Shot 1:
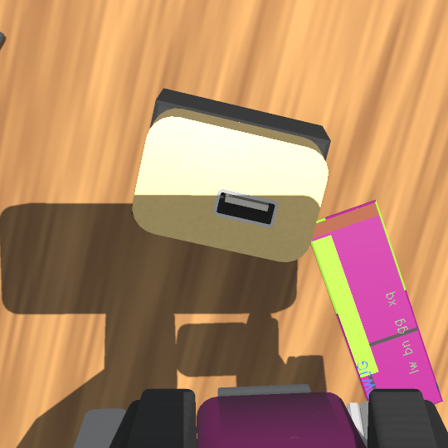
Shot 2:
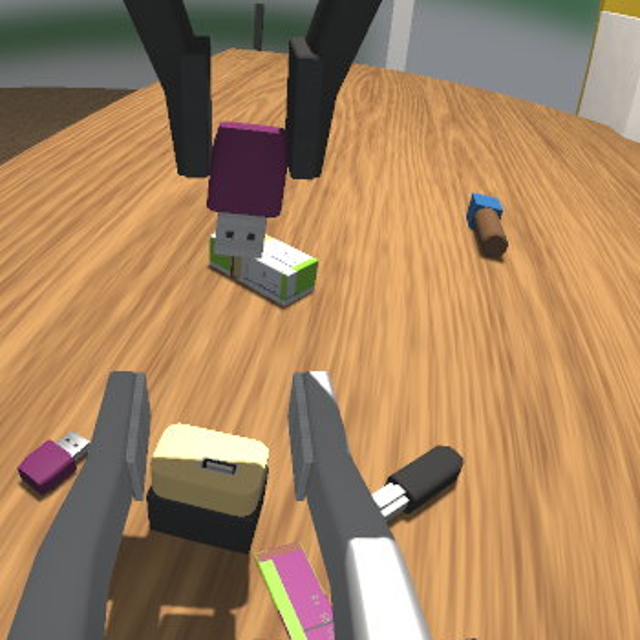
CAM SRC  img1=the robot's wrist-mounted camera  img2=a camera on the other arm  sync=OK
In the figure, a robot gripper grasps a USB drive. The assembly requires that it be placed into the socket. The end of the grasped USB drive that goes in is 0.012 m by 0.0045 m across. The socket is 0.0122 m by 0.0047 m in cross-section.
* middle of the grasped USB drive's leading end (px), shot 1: (263, 401)
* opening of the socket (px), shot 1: (245, 208)
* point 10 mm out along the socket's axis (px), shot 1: (246, 219)
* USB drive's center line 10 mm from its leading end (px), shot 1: (270, 428)
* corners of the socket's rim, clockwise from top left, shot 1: (221, 191), (275, 204), (270, 224), (216, 212)
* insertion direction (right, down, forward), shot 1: [-0.04, -0.25, 0.97]
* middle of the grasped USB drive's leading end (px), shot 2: (237, 253)
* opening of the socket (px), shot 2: (219, 466)
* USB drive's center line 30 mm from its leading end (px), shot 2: (251, 136)
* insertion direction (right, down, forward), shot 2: [-0.04, 0.76, 0.64]
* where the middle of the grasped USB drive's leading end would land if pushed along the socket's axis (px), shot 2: (223, 477)
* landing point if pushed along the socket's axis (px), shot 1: (253, 229)
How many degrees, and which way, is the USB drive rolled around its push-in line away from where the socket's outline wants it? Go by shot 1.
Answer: 14° counterclockwise.
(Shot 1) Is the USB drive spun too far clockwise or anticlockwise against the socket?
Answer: anticlockwise
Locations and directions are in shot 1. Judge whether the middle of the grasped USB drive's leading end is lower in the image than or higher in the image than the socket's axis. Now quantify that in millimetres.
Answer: lower, 5 mm
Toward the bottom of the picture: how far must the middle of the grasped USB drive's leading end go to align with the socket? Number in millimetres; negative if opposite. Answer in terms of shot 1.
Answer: -5
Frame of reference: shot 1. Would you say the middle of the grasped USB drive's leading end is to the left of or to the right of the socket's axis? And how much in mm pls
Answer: right, 2 mm
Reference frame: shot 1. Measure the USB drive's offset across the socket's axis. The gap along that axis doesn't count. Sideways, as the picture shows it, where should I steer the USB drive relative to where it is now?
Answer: Further left
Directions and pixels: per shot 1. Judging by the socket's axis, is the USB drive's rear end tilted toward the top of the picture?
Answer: yes
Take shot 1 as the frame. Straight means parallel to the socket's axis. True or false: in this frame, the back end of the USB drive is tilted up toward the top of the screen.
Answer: True
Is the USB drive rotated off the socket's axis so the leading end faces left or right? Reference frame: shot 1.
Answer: left
